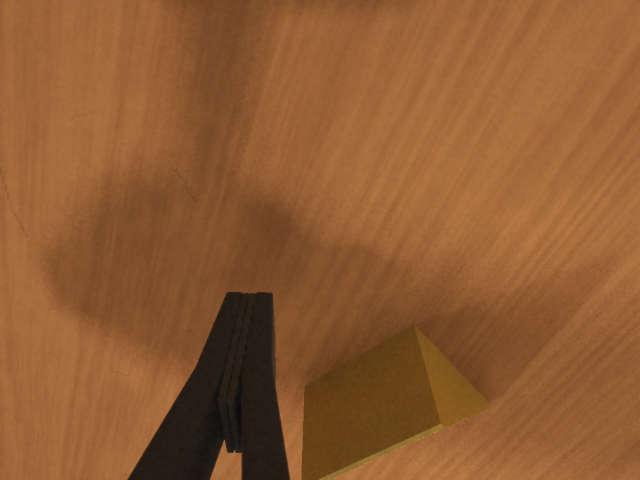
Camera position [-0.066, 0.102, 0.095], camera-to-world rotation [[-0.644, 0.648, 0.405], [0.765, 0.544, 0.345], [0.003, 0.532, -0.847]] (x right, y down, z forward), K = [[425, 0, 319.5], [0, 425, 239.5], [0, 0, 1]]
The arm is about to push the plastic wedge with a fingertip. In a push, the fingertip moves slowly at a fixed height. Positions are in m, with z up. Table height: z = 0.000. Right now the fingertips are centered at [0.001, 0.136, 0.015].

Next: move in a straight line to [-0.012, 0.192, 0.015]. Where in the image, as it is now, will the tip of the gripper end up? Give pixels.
[438, 385]

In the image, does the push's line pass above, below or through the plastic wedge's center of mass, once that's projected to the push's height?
Above it

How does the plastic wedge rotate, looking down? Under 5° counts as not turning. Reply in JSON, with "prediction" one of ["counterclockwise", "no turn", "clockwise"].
{"prediction": "clockwise"}

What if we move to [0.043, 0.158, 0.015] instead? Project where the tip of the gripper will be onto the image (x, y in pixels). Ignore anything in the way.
[231, 429]

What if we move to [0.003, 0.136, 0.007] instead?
[252, 299]

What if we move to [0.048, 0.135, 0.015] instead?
[158, 407]

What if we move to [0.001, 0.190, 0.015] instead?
[400, 404]
